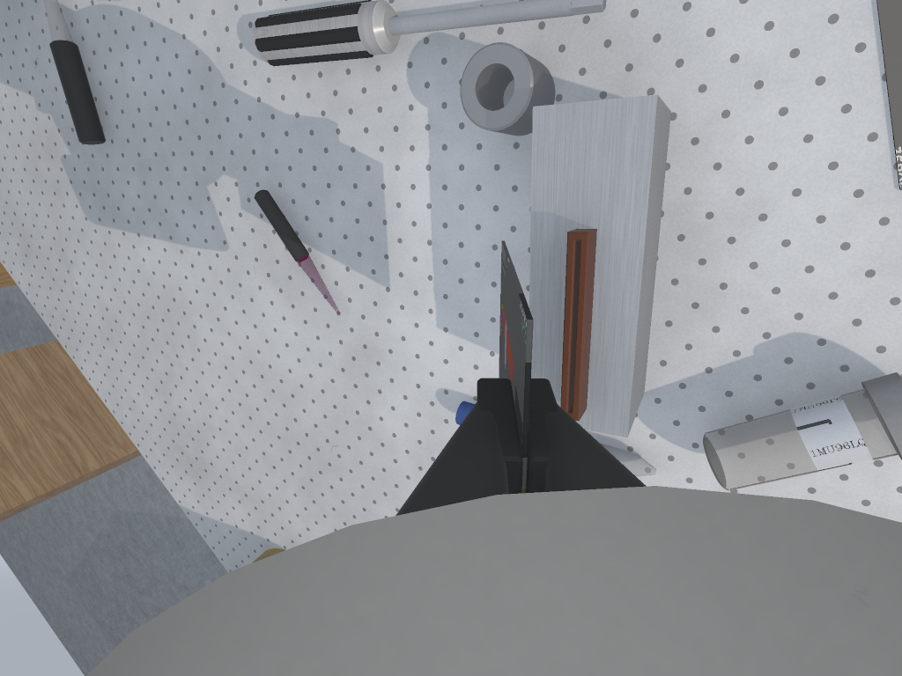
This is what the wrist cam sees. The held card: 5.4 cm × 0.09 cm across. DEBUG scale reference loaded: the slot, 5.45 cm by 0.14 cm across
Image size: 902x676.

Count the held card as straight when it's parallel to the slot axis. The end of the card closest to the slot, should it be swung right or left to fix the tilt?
It should be swung right.
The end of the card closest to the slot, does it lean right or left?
It leans left.
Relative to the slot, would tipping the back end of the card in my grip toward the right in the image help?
No
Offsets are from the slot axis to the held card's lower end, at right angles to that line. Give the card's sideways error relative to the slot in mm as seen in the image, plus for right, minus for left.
-22.6 mm
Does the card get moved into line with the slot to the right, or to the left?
right
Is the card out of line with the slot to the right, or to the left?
left
